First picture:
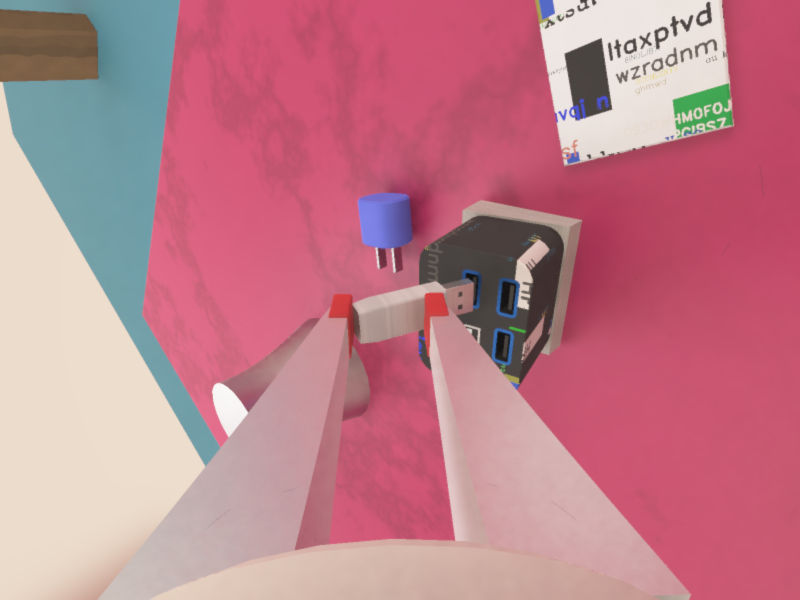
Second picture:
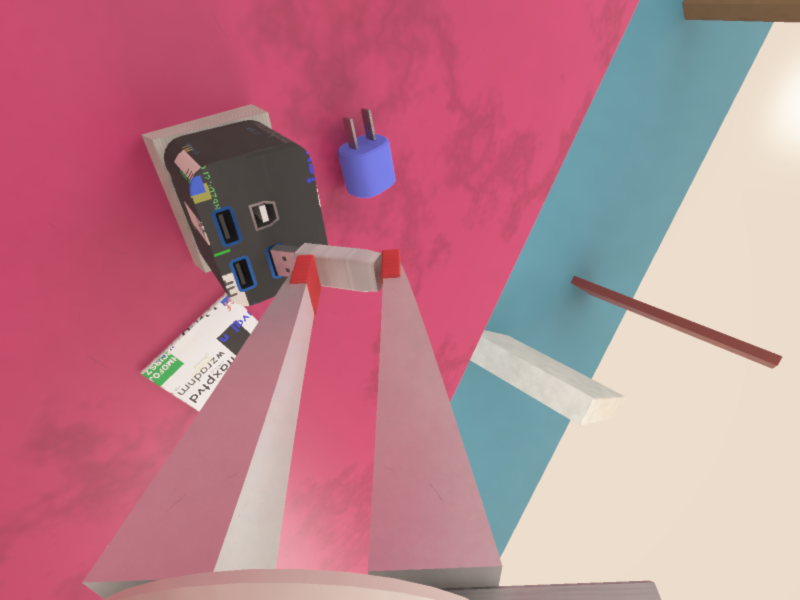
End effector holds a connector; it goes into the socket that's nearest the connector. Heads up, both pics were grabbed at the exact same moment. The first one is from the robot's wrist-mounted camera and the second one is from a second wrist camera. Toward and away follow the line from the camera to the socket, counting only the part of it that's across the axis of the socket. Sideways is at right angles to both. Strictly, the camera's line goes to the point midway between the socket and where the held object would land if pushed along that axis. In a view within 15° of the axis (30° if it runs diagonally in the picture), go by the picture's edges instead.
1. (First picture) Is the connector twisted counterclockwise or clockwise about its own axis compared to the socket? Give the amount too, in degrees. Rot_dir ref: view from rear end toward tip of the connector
0°

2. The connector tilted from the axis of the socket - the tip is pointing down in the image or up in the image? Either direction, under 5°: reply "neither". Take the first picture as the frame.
down

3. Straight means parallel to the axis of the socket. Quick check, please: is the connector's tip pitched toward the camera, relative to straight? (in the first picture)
Yes

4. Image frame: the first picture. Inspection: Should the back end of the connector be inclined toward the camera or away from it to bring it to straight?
The back end should be inclined 25° toward the camera.
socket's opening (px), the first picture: [471, 289]
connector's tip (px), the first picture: [470, 294]
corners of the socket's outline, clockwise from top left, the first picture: [465, 272], [478, 275], [476, 306], [463, 302]
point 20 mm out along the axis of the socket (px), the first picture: [446, 311]
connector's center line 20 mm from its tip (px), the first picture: [422, 307]
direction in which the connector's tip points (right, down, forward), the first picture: [0.92, -0.22, 0.33]
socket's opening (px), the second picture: [277, 261]
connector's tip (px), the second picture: [277, 260]
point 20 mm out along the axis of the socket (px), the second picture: [298, 283]
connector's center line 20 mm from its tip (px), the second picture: [320, 265]
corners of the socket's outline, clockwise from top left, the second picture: [267, 249], [280, 245], [287, 271], [275, 276]
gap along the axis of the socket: 1 mm
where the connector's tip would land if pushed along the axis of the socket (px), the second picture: [275, 258]
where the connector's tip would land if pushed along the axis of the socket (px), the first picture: [472, 293]

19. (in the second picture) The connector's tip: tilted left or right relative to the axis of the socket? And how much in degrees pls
32° left
